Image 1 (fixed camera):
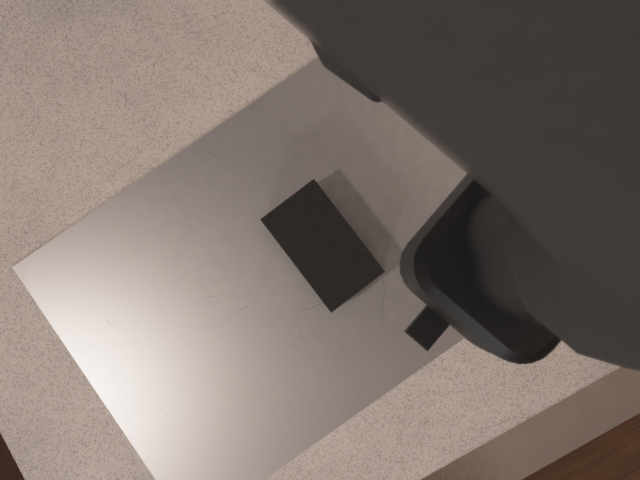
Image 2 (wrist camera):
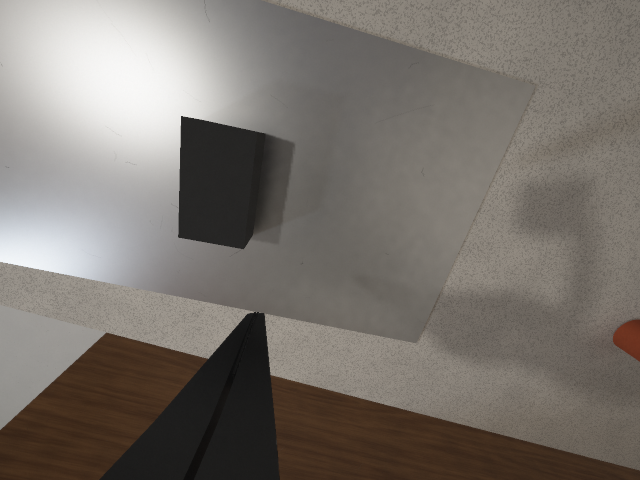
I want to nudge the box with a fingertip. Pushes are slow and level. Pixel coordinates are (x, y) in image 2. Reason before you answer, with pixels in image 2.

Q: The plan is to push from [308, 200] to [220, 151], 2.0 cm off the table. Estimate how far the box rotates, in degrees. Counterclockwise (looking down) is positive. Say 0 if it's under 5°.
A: Center of mass: [222, 184]
Looking along the push, its line passes 2.0 cm right of the center of mass.
Pushing on the right turns it counterclockwise.
Answer: 35
